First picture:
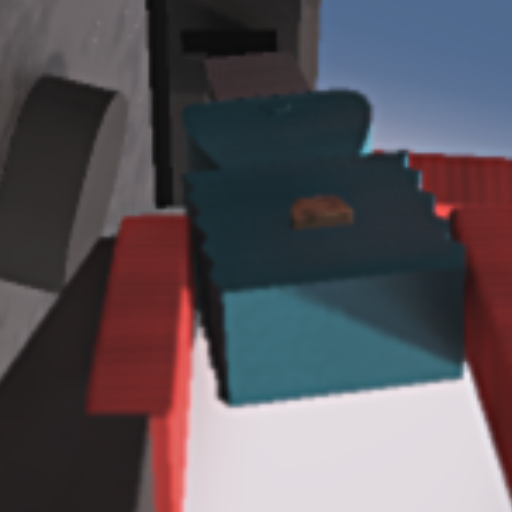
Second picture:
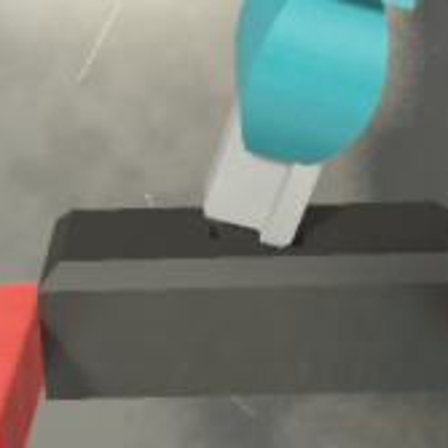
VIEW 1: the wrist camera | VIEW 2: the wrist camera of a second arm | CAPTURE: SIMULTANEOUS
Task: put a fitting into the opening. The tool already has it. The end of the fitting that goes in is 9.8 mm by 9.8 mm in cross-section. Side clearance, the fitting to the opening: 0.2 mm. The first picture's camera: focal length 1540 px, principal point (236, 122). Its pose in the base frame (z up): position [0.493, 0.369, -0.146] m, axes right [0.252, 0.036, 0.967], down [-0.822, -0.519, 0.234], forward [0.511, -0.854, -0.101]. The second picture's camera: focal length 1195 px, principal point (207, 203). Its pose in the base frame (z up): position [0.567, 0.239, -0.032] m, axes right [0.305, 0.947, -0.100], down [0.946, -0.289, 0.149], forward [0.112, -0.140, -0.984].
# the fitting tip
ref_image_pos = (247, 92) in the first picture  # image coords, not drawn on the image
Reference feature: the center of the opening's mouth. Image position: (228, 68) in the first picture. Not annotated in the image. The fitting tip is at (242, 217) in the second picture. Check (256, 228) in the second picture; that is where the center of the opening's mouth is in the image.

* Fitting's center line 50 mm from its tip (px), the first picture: (337, 315)
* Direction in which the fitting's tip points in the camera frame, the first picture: [-0.14, -0.38, 0.91]

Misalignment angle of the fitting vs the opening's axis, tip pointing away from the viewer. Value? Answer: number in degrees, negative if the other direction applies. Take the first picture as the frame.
18

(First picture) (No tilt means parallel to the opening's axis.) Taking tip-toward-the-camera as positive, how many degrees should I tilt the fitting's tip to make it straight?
18 degrees
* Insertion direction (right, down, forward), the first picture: [-0.01, -0.66, 0.75]
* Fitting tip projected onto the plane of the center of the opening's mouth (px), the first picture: (247, 79)

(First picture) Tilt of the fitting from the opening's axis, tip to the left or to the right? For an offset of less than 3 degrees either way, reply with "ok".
Left

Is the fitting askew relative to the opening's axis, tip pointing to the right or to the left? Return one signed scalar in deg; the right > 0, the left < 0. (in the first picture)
-8

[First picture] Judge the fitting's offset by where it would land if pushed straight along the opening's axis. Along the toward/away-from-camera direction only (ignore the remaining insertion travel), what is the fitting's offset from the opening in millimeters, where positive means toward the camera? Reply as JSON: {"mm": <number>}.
{"mm": -1.7}

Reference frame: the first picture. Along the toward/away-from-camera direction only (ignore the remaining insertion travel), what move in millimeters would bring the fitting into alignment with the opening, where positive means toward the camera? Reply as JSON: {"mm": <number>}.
{"mm": 1.7}
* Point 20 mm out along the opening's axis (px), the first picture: (230, 192)
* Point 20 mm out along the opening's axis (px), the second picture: (255, 59)
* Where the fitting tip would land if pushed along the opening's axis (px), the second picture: (242, 235)
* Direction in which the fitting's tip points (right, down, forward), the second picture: [-0.30, 0.83, 0.48]

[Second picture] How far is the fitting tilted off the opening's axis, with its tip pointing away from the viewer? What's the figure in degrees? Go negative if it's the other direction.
7

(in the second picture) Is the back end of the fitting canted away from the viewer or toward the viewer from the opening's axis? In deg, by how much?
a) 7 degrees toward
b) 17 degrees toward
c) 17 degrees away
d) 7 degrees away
a

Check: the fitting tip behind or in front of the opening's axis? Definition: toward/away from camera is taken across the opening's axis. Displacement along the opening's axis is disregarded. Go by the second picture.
In front

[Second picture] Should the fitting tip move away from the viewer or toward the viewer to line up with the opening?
Away
